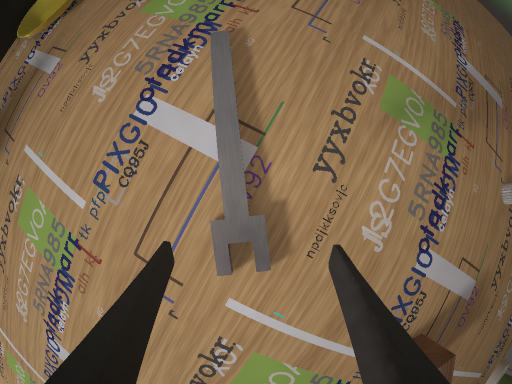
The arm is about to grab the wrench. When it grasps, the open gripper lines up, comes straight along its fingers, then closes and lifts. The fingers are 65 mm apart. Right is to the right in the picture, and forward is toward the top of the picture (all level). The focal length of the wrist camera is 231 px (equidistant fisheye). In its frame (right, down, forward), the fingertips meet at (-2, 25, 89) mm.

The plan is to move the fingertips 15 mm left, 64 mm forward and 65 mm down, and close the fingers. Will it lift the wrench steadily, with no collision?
No
